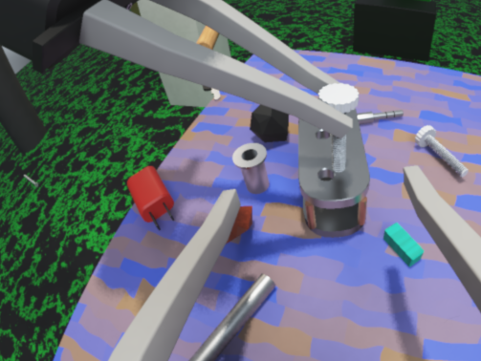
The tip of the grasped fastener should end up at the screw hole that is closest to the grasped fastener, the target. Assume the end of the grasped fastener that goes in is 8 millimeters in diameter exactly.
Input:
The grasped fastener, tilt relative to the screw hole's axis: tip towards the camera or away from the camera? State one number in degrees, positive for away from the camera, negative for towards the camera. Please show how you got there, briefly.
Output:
If it were straight, the grasped fastener would be seen about 44° from end-on
It's seen about 45° from end-on
Its rear end leans 45 - 44 = 1° away from the camera, so its tip points towards the camera
Answer: -1
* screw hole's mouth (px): (326, 174)
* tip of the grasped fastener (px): (338, 167)
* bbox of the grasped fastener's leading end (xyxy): [332, 163, 345, 172]
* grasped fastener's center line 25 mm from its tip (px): (338, 134)
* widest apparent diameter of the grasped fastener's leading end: 13 px
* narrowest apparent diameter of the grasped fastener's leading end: 9 px
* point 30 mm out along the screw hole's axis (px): (324, 136)
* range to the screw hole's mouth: 19.4 cm

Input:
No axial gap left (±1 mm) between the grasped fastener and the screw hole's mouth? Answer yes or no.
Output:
no
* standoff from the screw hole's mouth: 6.1 mm
